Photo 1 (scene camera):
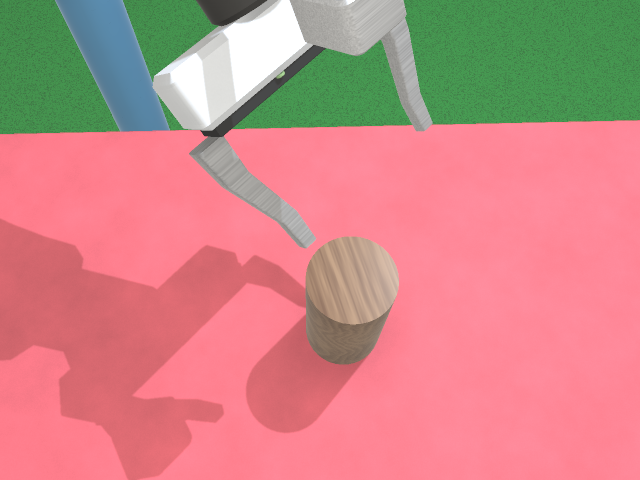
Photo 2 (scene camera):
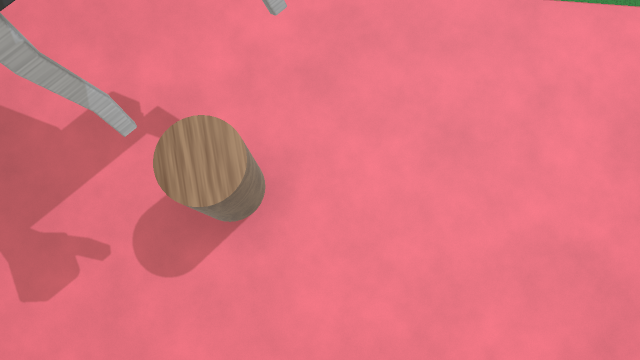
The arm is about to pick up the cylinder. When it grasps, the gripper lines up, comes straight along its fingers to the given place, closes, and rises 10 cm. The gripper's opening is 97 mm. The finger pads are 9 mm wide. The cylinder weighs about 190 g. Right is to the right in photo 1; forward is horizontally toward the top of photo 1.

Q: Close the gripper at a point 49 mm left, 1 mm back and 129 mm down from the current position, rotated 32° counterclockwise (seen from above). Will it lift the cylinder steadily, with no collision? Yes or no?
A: No
